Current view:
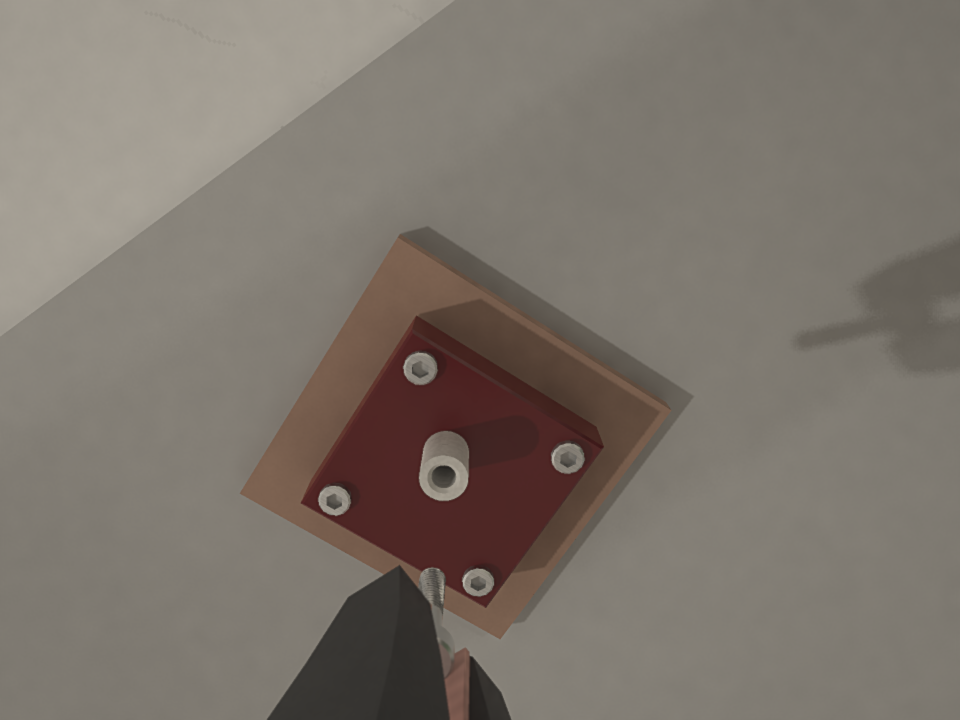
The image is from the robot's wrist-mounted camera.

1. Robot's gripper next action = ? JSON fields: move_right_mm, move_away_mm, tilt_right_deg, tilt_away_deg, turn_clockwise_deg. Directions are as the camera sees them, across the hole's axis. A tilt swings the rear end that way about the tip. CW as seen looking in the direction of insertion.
{"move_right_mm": 0.2, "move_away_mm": 0.2, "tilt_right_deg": 0, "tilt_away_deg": 0, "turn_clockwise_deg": 0}
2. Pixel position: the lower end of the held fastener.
x=432, y=578
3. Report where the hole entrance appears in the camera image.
x=443, y=478
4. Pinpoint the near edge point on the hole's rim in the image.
x=444, y=466
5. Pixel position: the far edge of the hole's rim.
x=442, y=489
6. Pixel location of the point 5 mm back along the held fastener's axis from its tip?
x=430, y=597
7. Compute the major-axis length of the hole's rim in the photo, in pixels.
25
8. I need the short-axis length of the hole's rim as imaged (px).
23
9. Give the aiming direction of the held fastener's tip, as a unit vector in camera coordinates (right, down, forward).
[0.00, -0.27, 0.96]
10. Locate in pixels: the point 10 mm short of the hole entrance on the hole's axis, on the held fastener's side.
x=441, y=501
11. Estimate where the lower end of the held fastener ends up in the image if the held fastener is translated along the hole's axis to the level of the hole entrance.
x=442, y=477
